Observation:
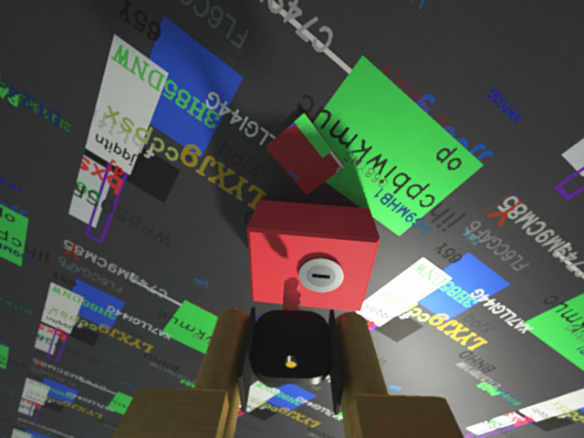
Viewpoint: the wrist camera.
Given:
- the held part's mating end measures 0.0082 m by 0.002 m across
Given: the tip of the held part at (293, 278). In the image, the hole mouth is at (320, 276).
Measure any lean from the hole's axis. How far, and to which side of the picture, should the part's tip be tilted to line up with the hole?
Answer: 4.4° to the right

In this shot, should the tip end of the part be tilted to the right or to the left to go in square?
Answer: It should be tilted to the right.

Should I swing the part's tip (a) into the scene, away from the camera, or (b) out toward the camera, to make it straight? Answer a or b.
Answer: b

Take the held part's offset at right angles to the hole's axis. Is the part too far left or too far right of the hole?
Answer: left

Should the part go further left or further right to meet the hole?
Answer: right

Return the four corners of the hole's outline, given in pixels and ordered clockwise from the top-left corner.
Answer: (312, 273), (330, 275), (329, 279), (311, 277)

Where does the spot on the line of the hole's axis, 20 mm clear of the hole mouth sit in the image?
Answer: (320, 309)

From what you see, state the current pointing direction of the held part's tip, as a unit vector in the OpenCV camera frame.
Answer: [0.02, -0.46, 0.89]

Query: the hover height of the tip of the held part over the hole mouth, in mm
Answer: 4 mm

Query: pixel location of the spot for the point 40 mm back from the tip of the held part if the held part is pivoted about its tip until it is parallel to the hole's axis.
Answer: (282, 360)

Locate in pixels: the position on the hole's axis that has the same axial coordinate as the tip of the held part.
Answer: (320, 281)

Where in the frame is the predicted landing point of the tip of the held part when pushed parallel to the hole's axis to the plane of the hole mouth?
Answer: (293, 273)
